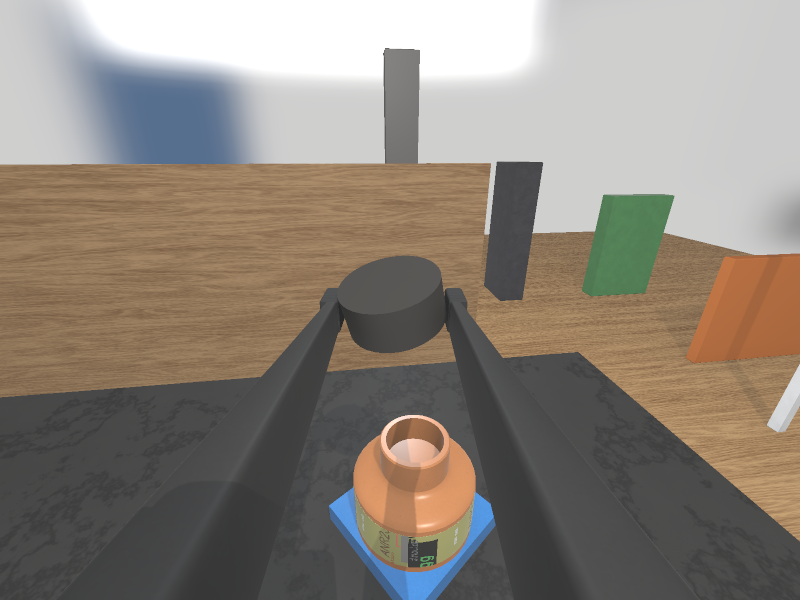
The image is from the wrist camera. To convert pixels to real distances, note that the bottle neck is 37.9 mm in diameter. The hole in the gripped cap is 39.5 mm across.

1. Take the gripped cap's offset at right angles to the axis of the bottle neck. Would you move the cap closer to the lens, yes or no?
No
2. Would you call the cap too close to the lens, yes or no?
Yes
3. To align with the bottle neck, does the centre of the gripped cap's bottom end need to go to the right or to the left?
right
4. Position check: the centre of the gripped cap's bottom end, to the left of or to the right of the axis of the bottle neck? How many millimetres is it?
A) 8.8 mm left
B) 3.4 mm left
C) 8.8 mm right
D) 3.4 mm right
A
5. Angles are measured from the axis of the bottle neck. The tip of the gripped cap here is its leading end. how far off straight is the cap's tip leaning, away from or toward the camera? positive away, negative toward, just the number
+12°
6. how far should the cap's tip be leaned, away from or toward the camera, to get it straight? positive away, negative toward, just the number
-12°
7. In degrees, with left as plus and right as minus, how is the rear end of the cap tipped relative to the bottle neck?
+10°
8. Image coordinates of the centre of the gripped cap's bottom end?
[397, 318]
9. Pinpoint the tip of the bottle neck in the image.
[414, 438]
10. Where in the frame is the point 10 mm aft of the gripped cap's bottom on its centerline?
[393, 300]
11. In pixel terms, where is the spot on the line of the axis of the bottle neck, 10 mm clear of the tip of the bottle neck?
[415, 424]
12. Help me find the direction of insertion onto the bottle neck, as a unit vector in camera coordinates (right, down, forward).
[0.00, 0.92, 0.39]
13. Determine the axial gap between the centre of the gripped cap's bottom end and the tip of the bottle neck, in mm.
75.1
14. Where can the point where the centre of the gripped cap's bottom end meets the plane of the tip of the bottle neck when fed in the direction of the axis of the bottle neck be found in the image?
[398, 450]
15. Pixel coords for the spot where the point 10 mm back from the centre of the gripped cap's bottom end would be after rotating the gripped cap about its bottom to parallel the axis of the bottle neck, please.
[397, 297]
